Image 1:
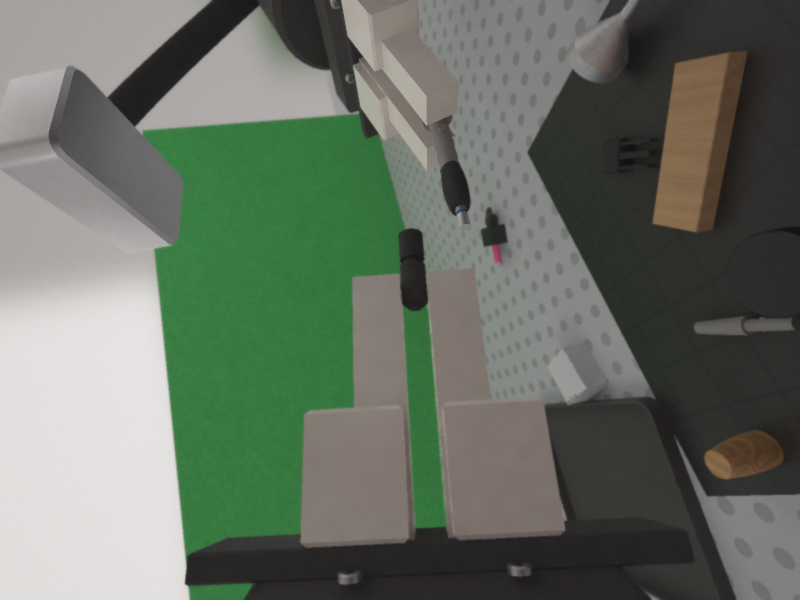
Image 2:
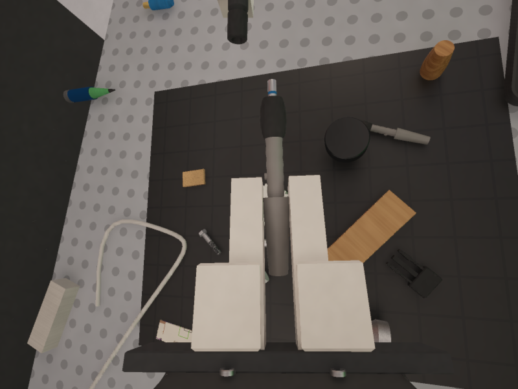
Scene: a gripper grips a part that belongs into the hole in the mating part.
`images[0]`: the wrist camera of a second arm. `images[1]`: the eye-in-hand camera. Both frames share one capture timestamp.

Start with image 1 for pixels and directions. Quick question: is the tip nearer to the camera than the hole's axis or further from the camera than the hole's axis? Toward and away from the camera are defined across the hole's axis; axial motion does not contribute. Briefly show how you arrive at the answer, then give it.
Image 1: tip at (465, 227), hole at (410, 233)
Image 2: tip at (271, 80), hole at (237, 40)
Let g be the gap along the axis, d the offset away from image 1's camera, and s the offset to the right in image 1
s ≈ 17.5 mm
In image 1 it looks 0.9 mm out along the axis: 0.87 g - 0.49 d + 0.04 s = 0.9
In image 2 it looks 15.5 mm across the axis (right is positive): 1.0 d + 0.08 s = 15.5
Solving: g = 8.2 mm, d = 14.1 mm
Answer: further

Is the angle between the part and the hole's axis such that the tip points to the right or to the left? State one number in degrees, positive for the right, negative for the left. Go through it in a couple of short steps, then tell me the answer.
Tip at (465, 227)
30 mm back along its center line: (447, 159)
If it were straight, that would be at (456, 154)
The difference has a component of 8.7 px to the left
At about 2.79 px/mm, that's 8.7 / 2.79 = 3.1 mm
Its tail end leans asin(3.1 / 30) = 6° that way, so its tip points to the right
Answer: +6

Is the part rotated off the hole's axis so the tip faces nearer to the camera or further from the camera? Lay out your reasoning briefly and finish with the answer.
Tip at (465, 227)
30 mm back along its center line: (447, 159)
If it were straight, that would be at (456, 154)
The difference has a component of 3.5 px further from the camera
At about 1.83 px/mm, that's 3.5 / 1.83 = 1.9 mm
Its tail end leans asin(1.9 / 30) = 4° that way, so its tip points nearer to the camera
Answer: nearer

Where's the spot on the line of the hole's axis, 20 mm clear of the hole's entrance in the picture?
(406, 178)

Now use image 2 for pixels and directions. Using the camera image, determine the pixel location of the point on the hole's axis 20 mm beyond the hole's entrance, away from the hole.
(235, 95)

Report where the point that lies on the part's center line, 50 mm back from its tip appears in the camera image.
(275, 195)

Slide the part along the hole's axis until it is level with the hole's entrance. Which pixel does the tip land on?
(272, 61)

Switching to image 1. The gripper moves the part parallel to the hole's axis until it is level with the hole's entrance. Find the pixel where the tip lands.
(468, 249)

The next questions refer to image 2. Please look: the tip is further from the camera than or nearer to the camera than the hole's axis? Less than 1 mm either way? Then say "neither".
further

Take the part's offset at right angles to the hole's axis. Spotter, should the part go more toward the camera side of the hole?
Yes
